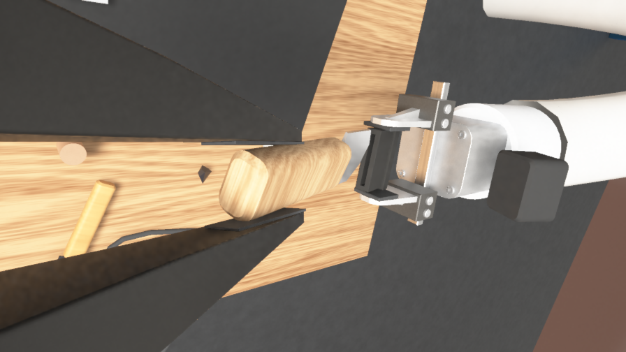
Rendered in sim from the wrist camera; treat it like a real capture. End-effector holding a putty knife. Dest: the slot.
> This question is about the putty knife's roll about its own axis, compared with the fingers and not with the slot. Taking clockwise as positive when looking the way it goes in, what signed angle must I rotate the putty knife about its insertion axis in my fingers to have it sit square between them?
-30°

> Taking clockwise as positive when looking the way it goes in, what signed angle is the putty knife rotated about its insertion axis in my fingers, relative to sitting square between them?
30°

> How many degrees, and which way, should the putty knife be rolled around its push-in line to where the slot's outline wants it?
15° counterclockwise.

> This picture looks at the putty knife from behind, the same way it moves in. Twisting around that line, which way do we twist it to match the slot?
Counterclockwise.

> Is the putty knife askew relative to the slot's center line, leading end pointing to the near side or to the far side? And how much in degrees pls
near side, 1 degree

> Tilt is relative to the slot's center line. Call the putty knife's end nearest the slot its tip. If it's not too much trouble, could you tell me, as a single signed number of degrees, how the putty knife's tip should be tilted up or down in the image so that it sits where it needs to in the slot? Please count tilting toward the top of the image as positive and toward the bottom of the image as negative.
-2°

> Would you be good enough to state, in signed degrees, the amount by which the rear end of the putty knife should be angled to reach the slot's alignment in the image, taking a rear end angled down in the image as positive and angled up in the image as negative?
-2°

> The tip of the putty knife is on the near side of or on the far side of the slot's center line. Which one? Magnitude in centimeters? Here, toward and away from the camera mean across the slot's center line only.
near side, 0.57 cm

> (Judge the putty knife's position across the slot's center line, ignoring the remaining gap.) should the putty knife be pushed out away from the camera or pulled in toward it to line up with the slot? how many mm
pushed out away from the camera, 5.7 mm
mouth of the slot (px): (367, 160)
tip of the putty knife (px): (363, 153)
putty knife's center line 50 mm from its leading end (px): (313, 167)
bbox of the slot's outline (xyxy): [360, 133, 375, 186]
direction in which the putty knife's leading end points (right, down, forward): [0.47, -0.15, 0.87]
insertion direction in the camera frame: [0.47, -0.10, 0.88]
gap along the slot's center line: 1.88 cm
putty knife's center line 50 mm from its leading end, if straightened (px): (314, 161)
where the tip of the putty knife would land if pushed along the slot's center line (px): (376, 151)
